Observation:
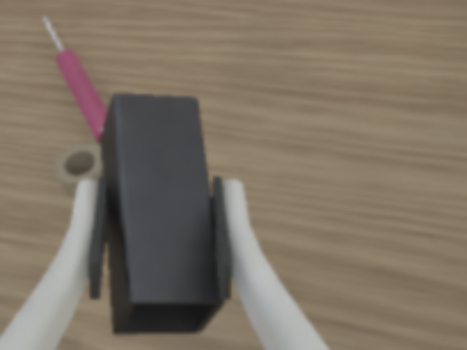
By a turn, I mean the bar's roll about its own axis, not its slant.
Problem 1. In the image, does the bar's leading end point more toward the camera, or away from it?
Away
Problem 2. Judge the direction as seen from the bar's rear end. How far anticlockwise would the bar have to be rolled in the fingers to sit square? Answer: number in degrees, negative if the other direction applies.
13
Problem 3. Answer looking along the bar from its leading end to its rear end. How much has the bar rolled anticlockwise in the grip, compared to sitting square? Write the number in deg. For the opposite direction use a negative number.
13
